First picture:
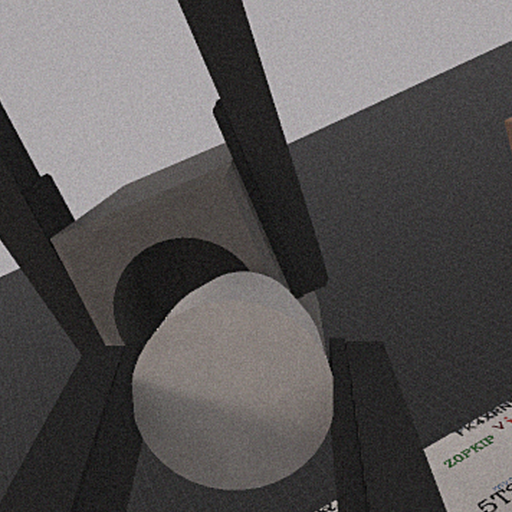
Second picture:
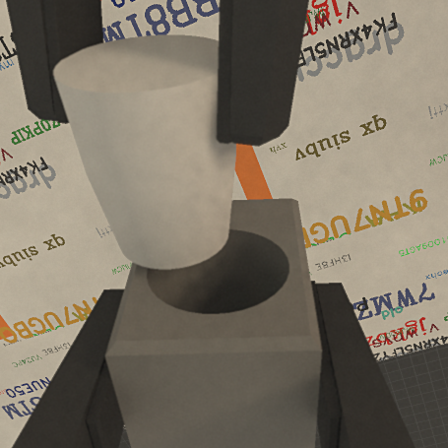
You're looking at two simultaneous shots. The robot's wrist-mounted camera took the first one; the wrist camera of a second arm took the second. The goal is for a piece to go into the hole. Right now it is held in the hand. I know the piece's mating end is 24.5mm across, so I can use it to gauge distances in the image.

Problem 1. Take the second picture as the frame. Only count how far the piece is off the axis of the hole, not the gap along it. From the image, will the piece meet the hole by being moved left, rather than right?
No
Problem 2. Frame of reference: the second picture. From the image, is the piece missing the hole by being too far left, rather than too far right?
Yes
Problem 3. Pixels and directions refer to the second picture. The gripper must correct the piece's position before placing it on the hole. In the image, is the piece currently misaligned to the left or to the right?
To the left
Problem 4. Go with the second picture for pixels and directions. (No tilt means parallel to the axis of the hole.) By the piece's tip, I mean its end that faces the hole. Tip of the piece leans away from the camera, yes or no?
Yes
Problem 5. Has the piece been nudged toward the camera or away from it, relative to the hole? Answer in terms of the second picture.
Away from it
